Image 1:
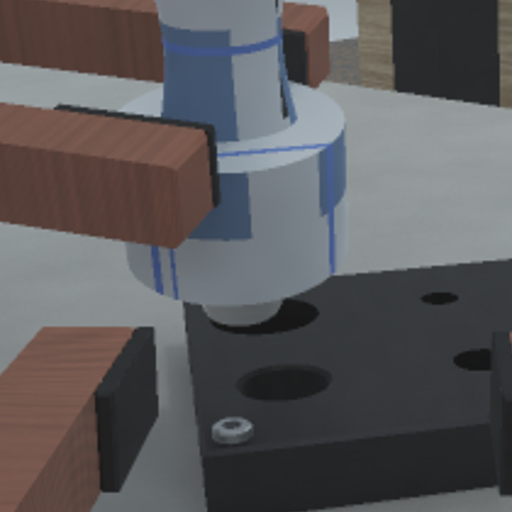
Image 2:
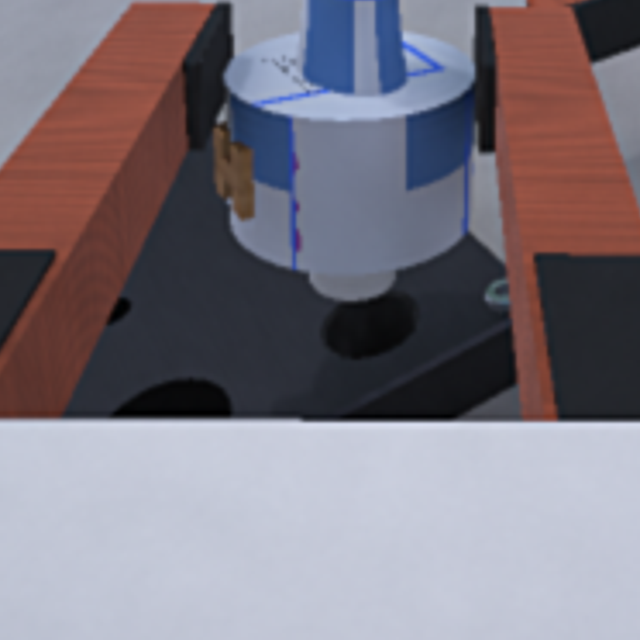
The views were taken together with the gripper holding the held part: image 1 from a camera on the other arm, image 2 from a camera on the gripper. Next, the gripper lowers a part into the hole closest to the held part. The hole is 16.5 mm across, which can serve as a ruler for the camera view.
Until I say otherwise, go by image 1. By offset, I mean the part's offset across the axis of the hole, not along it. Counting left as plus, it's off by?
6.5 mm
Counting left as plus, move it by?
-6.5 mm
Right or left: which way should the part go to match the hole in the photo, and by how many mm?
Right, 6.5 mm
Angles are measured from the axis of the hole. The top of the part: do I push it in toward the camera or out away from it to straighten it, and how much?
Out away from the camera, 14 degrees
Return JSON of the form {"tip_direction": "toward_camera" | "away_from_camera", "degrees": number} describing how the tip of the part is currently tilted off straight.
{"tip_direction": "away_from_camera", "degrees": 14}
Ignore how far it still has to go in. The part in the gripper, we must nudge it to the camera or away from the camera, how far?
To the camera, 2.1 mm.
